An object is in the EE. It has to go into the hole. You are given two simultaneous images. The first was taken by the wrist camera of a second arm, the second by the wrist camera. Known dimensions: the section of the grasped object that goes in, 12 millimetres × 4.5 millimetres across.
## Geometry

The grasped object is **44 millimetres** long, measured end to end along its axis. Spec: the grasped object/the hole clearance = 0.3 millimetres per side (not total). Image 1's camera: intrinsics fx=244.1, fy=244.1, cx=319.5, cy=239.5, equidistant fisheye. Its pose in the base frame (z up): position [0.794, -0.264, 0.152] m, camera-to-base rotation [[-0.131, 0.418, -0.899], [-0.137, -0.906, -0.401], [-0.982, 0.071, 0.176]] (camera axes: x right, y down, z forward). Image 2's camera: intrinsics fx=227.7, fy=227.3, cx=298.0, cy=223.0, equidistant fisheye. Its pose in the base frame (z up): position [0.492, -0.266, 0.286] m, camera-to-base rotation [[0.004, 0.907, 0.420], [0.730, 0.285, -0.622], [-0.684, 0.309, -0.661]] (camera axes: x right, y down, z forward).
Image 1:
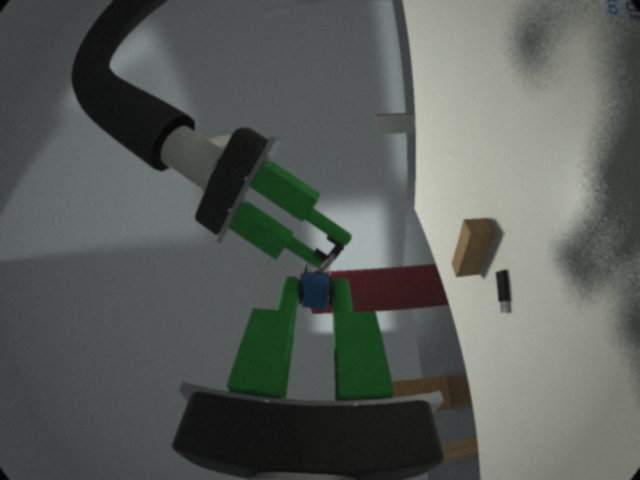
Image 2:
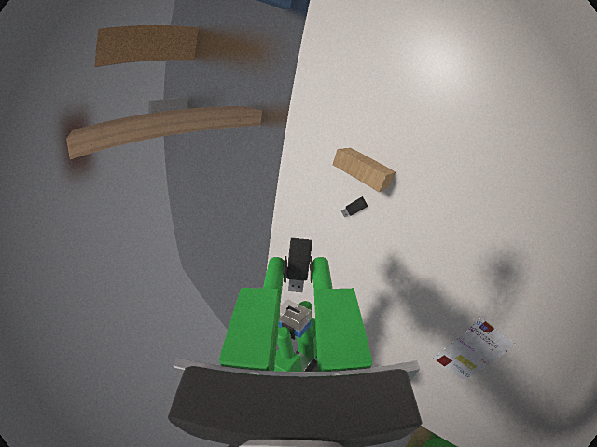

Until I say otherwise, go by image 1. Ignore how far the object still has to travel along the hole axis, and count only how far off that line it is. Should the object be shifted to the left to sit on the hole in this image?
Yes
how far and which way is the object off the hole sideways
4.1 mm right
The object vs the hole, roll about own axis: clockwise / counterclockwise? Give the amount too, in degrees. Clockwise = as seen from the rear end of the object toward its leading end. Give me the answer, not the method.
33 degrees counterclockwise
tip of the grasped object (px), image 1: (326, 264)
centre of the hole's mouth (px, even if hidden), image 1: (318, 277)
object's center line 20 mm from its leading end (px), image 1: (333, 254)
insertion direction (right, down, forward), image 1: [-0.12, 0.42, -0.90]
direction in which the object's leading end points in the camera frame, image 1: [-0.34, 0.38, -0.86]
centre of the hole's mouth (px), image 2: (293, 310)
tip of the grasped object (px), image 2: (295, 290)
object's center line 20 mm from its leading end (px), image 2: (297, 269)
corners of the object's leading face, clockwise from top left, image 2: (288, 288), (302, 290), (302, 292), (287, 291)
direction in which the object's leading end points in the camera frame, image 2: [-0.11, 0.97, 0.24]
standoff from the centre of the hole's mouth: 20.0 mm
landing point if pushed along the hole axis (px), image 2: (295, 307)
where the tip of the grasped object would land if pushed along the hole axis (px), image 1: (323, 277)
